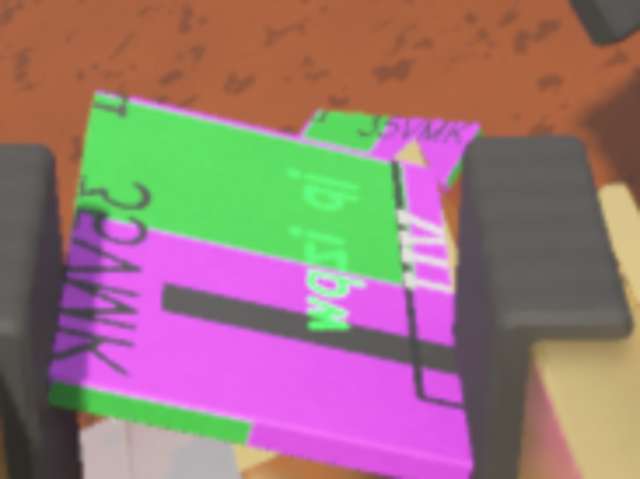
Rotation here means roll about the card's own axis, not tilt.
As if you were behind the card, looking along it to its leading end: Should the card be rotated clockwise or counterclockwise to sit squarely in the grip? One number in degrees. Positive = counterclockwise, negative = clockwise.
16
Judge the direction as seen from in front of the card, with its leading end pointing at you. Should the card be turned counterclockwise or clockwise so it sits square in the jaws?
Clockwise
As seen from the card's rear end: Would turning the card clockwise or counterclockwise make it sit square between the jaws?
Counterclockwise
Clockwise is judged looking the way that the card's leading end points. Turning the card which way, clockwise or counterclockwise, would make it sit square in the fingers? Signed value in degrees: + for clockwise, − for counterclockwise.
-16
